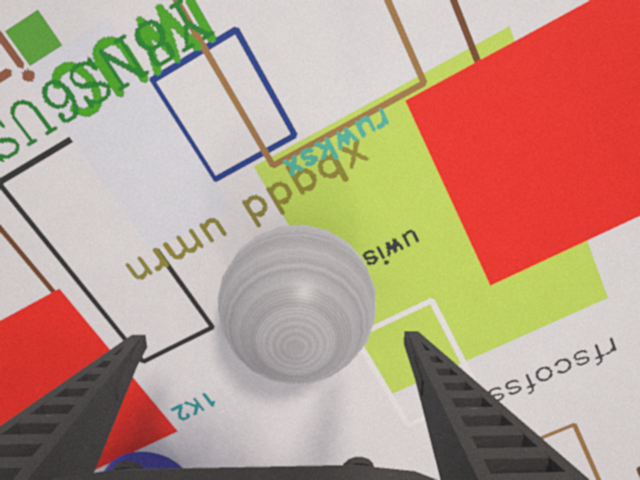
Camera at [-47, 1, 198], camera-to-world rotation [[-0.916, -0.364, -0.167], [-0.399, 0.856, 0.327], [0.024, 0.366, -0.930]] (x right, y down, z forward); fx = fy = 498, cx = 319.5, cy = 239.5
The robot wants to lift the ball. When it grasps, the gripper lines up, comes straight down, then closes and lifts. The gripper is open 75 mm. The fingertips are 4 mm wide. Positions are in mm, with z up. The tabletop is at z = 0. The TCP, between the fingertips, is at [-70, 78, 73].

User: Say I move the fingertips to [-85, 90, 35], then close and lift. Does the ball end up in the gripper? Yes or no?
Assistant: Yes
